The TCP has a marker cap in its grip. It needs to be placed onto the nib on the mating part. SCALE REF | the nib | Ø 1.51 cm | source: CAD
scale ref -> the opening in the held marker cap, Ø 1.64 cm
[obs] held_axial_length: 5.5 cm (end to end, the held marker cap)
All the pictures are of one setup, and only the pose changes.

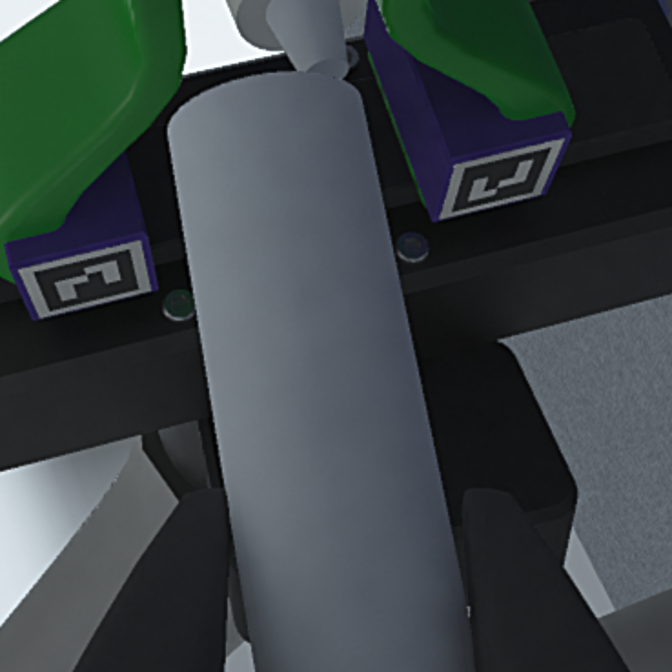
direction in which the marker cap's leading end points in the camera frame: [-0.18, -0.95, 0.25]

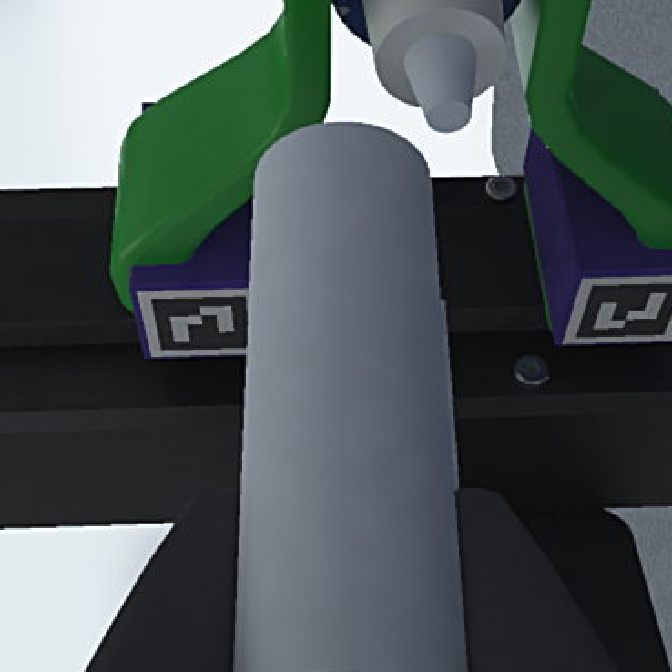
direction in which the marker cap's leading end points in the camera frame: [0.00, -0.81, 0.59]

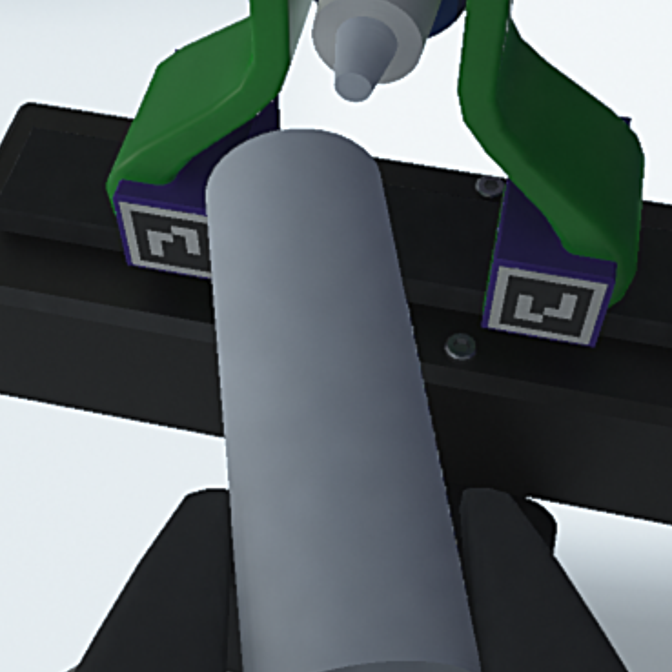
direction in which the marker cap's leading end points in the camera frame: [-0.12, -0.79, 0.61]

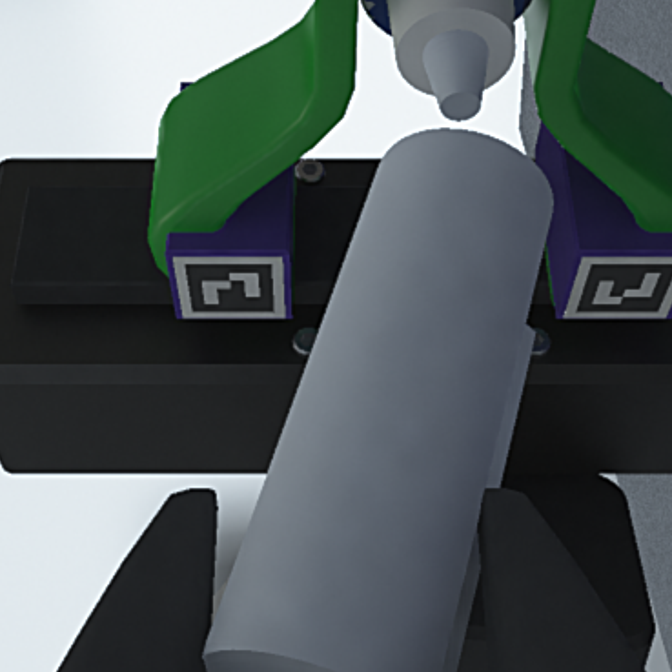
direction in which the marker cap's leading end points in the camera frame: [0.29, -0.78, 0.56]

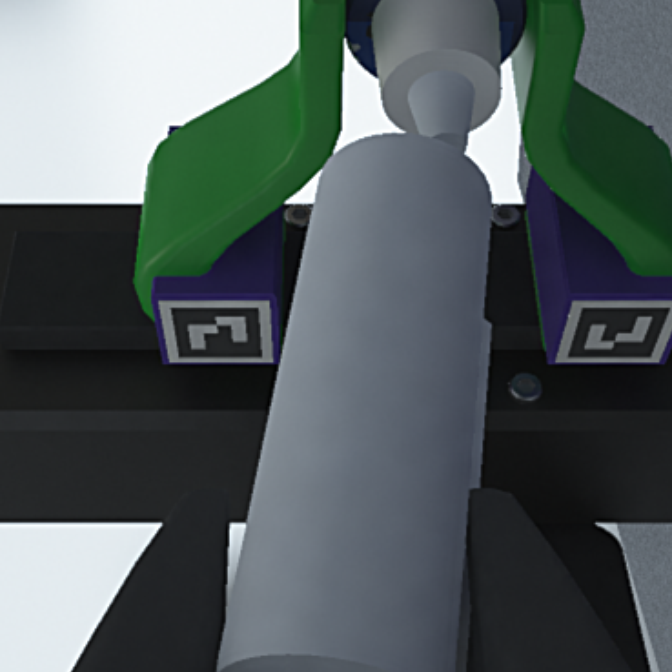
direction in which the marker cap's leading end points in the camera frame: [0.15, -0.77, 0.62]

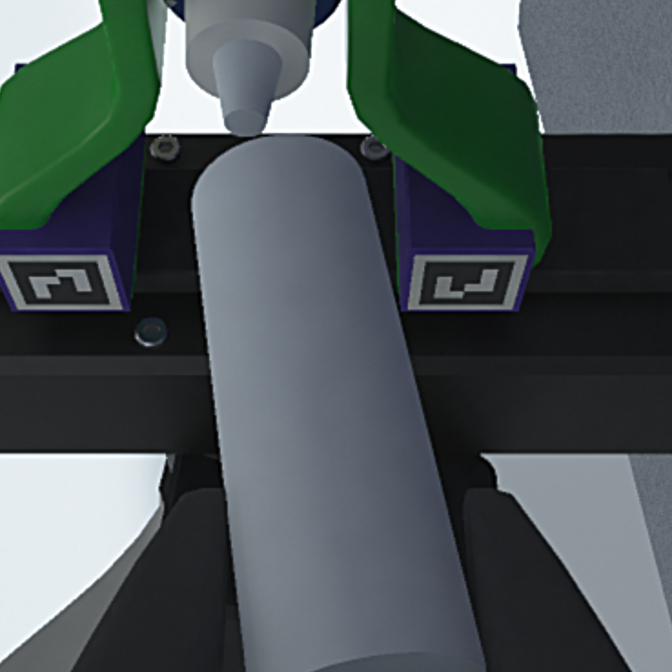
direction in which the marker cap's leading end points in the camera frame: [-0.15, -0.77, 0.63]

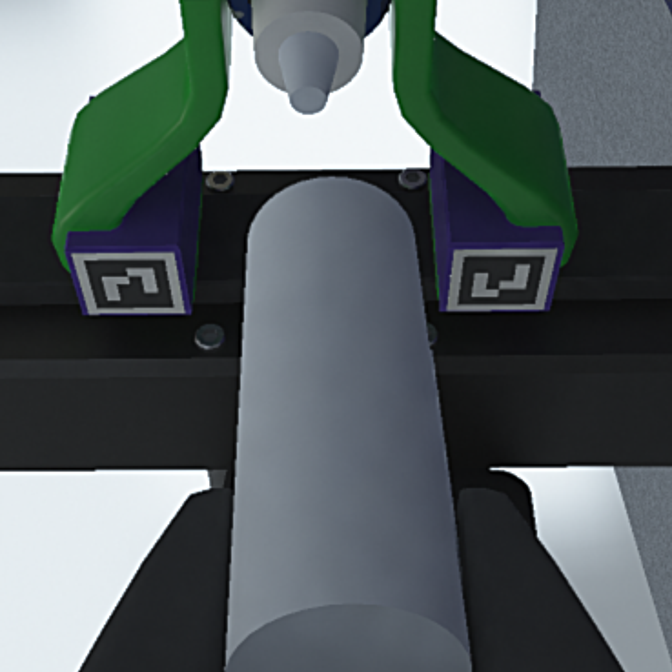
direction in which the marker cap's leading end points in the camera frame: [-0.02, -0.63, 0.78]
